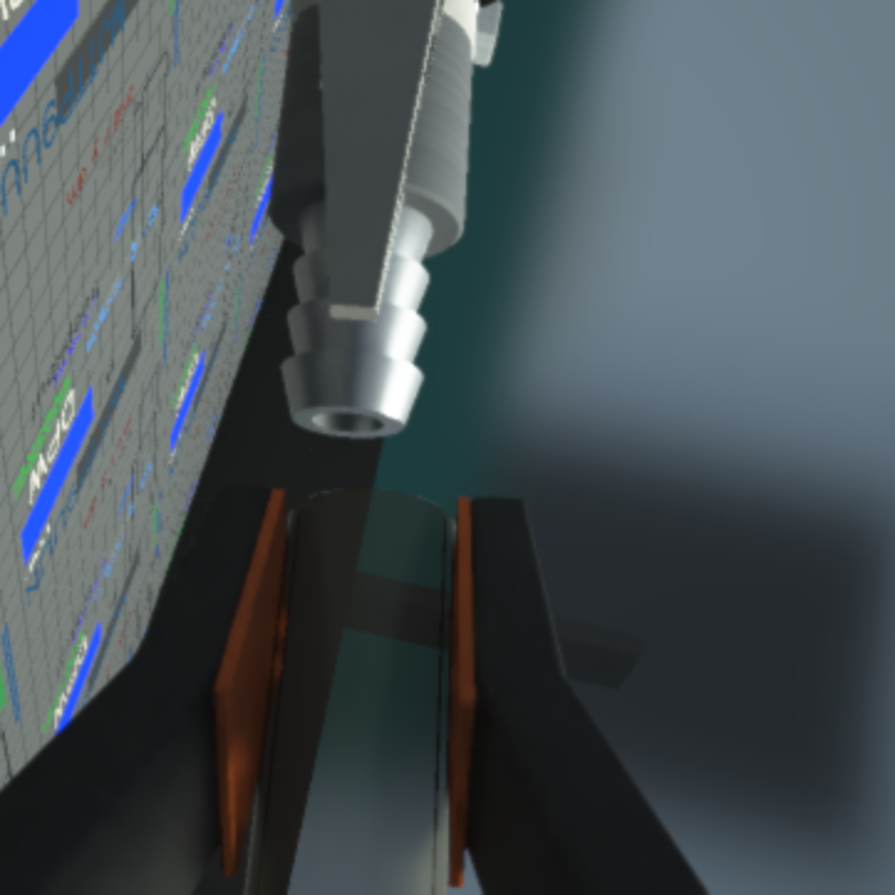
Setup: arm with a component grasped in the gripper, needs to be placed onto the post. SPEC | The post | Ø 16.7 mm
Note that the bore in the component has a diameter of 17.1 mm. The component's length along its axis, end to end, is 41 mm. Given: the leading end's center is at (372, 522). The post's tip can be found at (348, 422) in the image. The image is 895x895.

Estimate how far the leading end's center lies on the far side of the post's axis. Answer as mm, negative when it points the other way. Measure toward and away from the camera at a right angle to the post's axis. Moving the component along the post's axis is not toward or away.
+2.8
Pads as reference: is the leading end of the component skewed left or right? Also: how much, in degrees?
0°
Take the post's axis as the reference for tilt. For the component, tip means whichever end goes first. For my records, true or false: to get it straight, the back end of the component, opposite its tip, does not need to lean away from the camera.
False
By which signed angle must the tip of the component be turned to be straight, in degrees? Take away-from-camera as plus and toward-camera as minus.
-12°
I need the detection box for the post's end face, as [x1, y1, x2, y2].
[292, 406, 403, 437]
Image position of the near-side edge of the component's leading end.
(376, 487)
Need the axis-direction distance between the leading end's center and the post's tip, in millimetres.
10.7
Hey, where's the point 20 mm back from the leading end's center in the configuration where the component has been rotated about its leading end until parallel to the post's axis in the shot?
(357, 708)
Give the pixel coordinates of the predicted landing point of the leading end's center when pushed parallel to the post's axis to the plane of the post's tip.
(379, 431)
